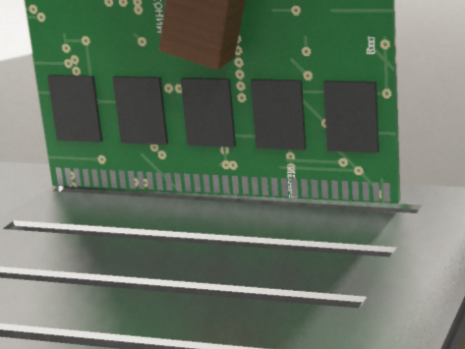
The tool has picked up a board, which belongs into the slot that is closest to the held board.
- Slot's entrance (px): [230, 197]
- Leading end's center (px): [219, 193]
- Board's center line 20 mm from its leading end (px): [209, 92]
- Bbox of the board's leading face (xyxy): [58, 183, 392, 203]
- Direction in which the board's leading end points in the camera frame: [0.06, 0.90, 0.44]
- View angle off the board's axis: 71.0°
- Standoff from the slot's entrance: 0.7 mm
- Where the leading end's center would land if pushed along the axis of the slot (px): [219, 196]
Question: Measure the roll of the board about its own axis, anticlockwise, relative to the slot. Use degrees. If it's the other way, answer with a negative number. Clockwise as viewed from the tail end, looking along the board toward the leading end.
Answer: -0.9
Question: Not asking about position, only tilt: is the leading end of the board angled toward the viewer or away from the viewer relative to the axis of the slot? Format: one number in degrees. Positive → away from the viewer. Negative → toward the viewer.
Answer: -1.0
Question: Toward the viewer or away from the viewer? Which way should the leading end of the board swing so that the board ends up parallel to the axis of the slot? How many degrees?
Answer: Away, 1.0°
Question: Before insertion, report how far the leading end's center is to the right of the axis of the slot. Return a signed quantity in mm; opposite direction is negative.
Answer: -2.2
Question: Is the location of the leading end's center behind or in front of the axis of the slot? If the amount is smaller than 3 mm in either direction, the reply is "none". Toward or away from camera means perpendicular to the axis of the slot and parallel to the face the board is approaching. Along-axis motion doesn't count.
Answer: none
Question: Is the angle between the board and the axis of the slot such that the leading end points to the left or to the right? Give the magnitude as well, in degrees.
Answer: Right, 0.5°
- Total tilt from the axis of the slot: 1.1°
